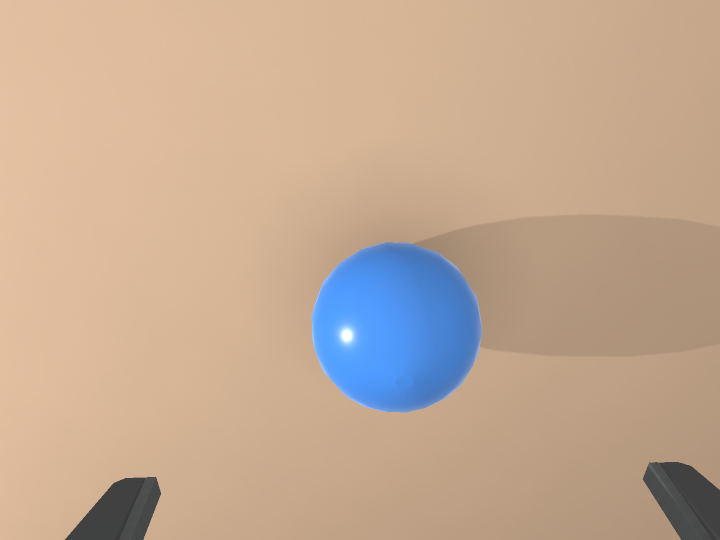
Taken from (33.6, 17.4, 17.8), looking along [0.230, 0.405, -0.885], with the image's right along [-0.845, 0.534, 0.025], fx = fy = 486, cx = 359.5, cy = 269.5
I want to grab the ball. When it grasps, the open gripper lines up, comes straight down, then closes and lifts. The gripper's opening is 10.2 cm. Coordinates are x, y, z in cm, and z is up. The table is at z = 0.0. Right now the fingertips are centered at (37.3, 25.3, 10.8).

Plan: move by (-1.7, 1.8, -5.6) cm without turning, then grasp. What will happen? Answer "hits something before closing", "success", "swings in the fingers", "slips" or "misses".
slips

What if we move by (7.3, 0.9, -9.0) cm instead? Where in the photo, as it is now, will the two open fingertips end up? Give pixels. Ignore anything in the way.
(117, 378) and (363, 372)

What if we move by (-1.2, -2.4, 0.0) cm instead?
(117, 386) and (669, 371)

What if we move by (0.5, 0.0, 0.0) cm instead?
(142, 492) and (622, 478)

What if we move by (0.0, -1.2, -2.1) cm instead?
(155, 378) and (581, 367)

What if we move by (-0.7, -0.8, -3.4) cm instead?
(202, 342) and (590, 333)

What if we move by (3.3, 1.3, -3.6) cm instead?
(150, 447) and (487, 437)

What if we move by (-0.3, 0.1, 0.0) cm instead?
(176, 481) and (662, 466)
